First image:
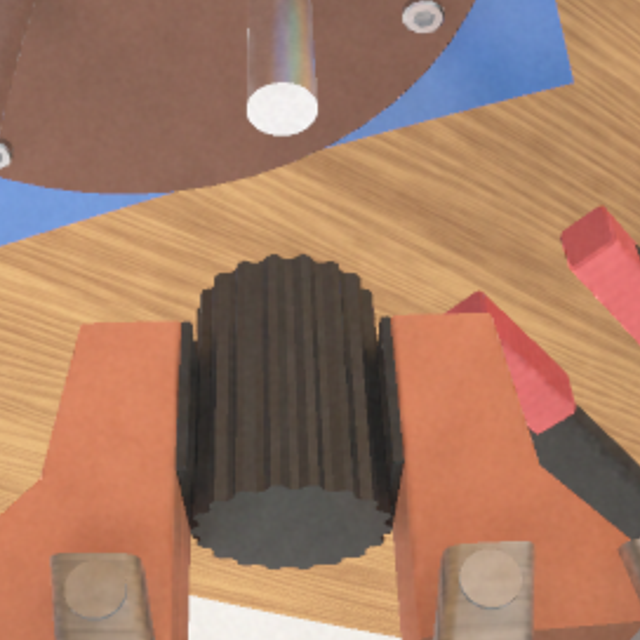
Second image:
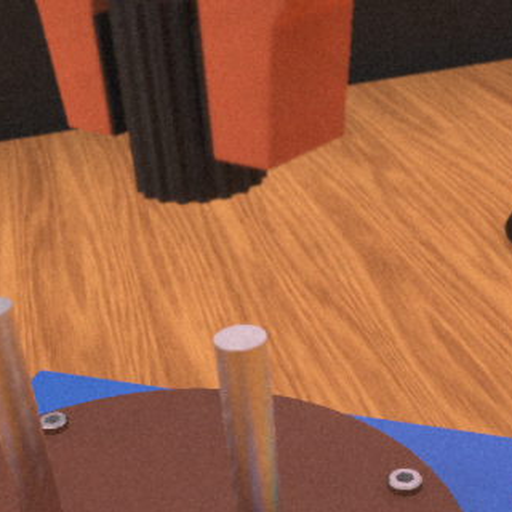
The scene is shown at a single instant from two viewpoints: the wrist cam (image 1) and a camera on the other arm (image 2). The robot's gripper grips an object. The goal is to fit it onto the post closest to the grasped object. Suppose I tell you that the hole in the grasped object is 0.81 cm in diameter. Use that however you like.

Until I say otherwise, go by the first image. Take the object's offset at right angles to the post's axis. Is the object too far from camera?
Yes
